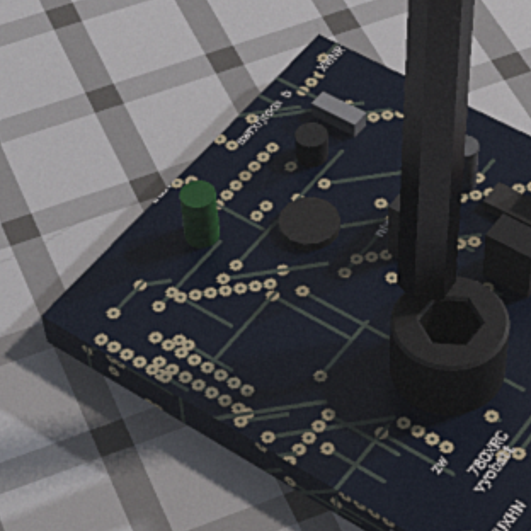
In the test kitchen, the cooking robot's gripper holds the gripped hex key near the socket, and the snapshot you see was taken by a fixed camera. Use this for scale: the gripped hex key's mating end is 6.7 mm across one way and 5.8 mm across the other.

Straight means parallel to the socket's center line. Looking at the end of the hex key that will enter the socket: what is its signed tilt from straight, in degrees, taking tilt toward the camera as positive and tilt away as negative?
10°
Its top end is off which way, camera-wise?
Away from the camera.
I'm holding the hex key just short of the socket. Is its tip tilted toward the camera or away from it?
Toward the camera.
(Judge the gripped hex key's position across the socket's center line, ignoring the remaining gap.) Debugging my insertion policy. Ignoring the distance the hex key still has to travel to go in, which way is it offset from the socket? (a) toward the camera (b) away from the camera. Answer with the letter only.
b
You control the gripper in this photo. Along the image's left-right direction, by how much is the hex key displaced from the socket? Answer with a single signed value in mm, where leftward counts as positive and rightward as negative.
+2.9 mm
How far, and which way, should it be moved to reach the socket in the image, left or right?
2.9 mm right
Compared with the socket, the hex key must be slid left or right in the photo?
Right
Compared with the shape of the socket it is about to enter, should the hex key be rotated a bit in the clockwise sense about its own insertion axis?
Yes
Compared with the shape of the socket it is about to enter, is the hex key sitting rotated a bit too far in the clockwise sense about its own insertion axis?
No
